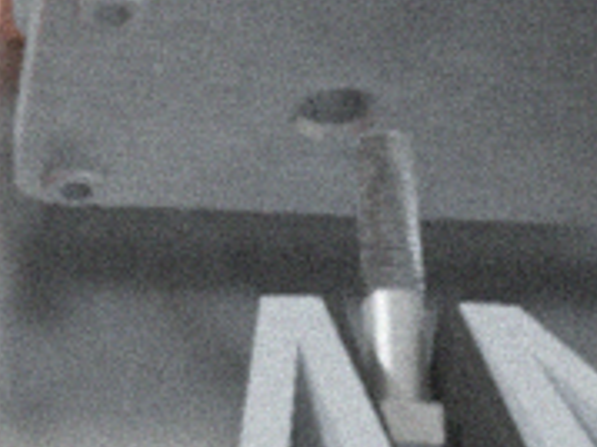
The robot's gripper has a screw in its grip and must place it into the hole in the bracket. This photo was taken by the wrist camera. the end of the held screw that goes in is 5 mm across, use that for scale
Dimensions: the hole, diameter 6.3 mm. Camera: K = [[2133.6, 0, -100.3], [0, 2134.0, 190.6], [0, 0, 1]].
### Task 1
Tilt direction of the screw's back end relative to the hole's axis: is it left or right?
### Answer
left
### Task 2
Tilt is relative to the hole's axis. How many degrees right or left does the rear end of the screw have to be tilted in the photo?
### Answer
2.4° right.
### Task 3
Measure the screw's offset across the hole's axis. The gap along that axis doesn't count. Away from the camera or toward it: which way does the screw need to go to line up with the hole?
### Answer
away
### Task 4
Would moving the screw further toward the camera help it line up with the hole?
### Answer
No
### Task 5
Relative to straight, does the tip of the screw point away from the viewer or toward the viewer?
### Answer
away
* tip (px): (384, 145)
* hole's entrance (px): (335, 114)
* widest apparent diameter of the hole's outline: 73 px
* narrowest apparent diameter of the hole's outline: 39 px
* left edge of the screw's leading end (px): (355, 146)
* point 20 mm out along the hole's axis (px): (355, 317)
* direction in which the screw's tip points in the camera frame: [0.08, -0.83, 0.55]
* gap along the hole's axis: 5.4 mm
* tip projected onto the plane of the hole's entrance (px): (378, 92)
